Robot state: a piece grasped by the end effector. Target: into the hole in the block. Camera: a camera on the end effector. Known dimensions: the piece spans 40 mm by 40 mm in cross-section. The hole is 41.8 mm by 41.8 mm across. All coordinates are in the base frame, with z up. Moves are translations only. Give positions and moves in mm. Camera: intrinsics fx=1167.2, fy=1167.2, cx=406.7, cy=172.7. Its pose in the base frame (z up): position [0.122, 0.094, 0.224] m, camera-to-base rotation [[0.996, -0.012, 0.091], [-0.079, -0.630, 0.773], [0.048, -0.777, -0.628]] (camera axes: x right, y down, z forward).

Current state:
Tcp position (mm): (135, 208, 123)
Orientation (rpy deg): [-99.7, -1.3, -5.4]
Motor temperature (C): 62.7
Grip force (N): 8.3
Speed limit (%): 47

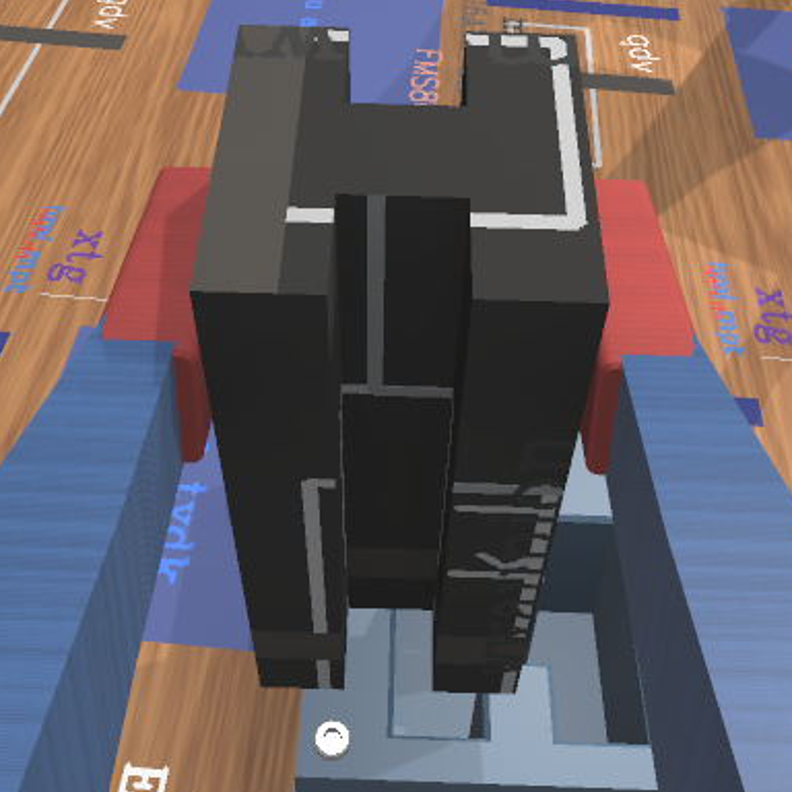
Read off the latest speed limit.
47%
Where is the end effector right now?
(135, 208, 123)
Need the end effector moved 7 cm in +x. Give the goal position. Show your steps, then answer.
Now at (135, 208, 123)
Move by (70, 0, 0)
x: 135 + 70 = 205
y: 208 + 0 = 208
z: 123 + 0 = 123
Answer: (205, 208, 123)
